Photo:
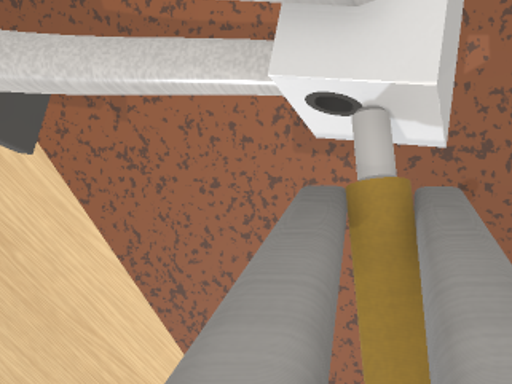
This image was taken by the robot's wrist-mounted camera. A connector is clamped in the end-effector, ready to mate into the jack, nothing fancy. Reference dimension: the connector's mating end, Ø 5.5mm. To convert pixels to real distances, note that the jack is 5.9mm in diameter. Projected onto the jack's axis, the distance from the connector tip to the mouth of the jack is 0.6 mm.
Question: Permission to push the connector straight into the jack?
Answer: Not yet. Swing the connector's tail end 14 degrees to the left, pivoting on its tip. Move the connector 0.5 cm to the left and 0.1 cm away from the viewer. Then guide it straight in.
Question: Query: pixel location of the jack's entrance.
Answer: (334, 104)
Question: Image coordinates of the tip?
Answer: (370, 110)
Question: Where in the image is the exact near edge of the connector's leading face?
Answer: (371, 105)
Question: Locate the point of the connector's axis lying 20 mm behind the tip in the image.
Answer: (384, 249)
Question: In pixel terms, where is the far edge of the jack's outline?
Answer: (333, 111)
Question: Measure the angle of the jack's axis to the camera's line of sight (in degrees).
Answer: 68
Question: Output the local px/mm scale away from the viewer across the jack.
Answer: 2.6
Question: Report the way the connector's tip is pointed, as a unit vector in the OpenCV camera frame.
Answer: [-0.10, -0.98, 0.18]
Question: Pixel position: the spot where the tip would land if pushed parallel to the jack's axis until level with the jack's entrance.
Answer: (370, 106)
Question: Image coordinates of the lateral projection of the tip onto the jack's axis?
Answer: (333, 108)
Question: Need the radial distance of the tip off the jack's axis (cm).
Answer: 0.5
